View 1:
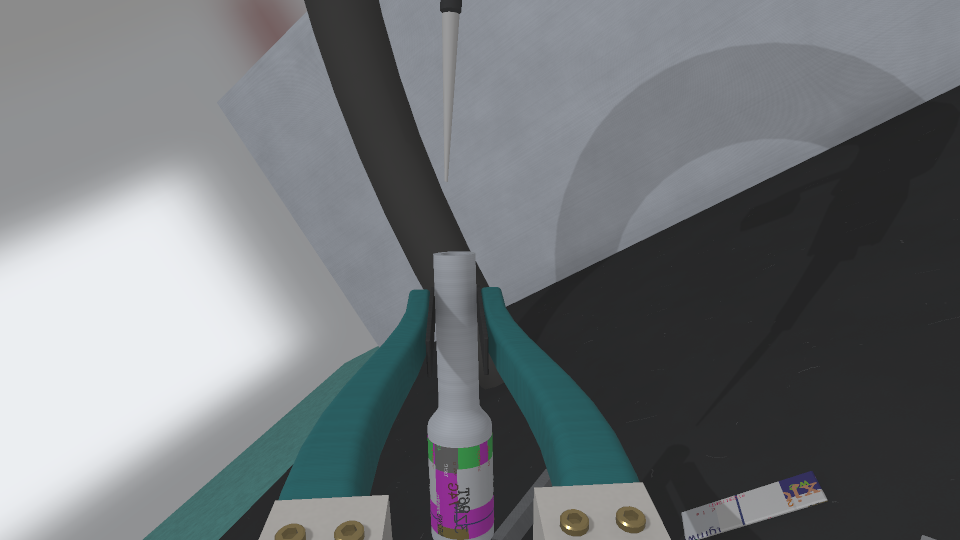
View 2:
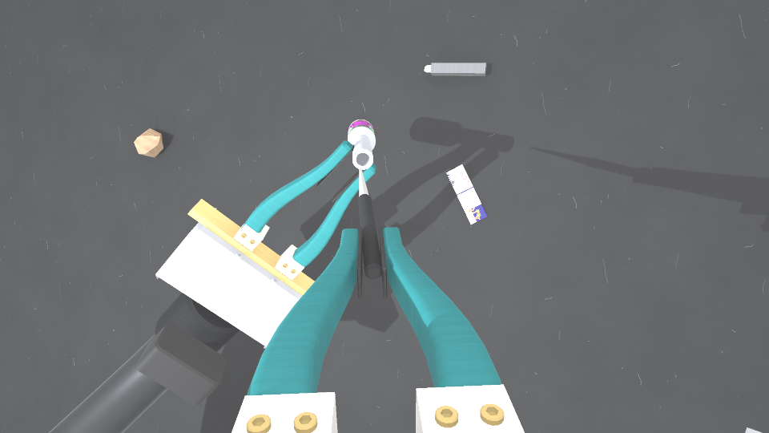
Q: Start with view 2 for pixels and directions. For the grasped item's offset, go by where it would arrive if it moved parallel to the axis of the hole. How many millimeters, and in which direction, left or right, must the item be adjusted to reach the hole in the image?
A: 2 mm, right
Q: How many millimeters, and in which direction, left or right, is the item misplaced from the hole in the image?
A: 2 mm, left
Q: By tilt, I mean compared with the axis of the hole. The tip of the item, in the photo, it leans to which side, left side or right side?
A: left
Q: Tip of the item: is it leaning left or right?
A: Left.
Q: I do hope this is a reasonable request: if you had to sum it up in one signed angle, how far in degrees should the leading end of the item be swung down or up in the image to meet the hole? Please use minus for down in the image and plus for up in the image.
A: -3°
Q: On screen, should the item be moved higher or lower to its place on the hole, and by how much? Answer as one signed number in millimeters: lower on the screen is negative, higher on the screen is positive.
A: -1 mm
